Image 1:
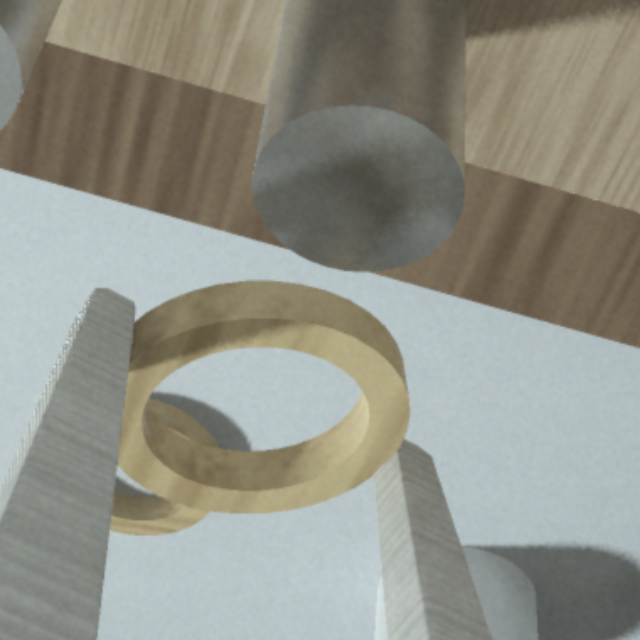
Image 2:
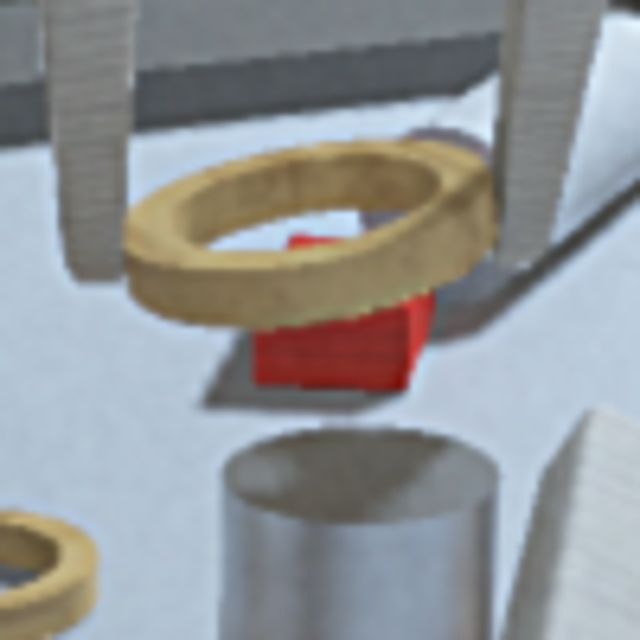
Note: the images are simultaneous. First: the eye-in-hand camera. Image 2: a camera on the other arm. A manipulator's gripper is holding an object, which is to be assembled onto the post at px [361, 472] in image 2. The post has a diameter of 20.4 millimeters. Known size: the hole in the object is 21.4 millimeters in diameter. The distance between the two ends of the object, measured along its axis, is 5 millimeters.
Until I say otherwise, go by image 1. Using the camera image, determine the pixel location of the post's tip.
[357, 192]

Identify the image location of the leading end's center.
[253, 382]

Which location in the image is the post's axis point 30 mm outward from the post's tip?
[334, 429]

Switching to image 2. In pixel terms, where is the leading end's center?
[313, 258]

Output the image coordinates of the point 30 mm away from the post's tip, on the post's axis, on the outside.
[371, 73]

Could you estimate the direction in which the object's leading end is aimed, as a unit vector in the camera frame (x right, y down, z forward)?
[0.12, 0.97, 0.23]

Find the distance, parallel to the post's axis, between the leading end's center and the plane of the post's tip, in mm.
11 mm

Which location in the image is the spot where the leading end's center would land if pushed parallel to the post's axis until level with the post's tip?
[310, 393]

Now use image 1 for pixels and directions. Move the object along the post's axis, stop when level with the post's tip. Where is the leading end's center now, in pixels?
[266, 304]

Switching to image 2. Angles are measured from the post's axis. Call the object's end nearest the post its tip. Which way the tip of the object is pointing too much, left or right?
It points too much to the right.

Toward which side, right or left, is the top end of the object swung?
left

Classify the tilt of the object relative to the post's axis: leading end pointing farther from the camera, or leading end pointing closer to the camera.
farther

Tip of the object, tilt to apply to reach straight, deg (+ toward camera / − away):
3°

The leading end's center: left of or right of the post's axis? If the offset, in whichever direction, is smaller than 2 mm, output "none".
left

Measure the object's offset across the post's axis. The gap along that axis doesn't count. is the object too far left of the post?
yes

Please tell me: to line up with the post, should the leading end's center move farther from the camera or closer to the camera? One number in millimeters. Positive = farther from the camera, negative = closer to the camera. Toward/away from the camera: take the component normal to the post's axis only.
-17

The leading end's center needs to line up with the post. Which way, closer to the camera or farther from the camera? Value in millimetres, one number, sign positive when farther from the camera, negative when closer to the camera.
-17
